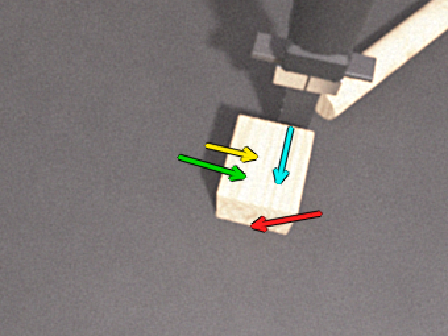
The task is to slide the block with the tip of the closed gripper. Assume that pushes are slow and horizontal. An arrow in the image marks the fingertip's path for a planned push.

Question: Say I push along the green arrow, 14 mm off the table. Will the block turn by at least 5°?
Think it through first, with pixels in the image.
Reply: The push goes from [180, 157] to [242, 176].
In the image, it goes mostly right.
The center of mass is at [263, 176]. Projected to the push's height, it's at [261, 182].
The push's line passes through the center of mass.
Pushing right, through the center of mass, slides it with almost no turn.
Answer: No
